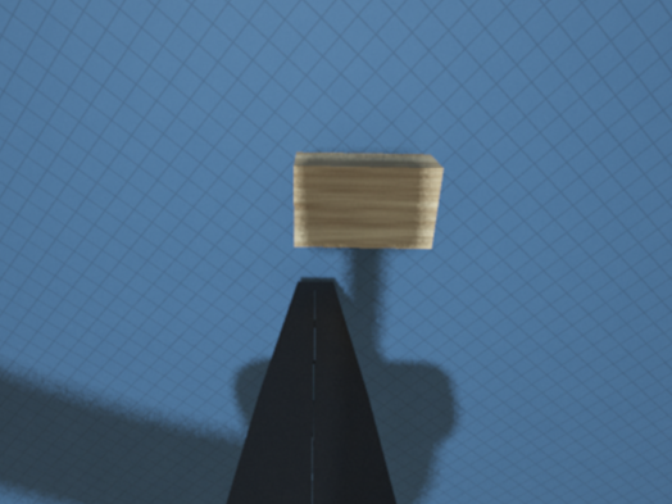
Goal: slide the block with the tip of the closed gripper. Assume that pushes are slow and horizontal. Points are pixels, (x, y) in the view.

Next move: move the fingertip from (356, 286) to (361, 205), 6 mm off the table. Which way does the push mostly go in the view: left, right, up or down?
up

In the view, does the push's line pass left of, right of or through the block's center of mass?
Through it

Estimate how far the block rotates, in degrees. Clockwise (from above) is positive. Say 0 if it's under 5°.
0
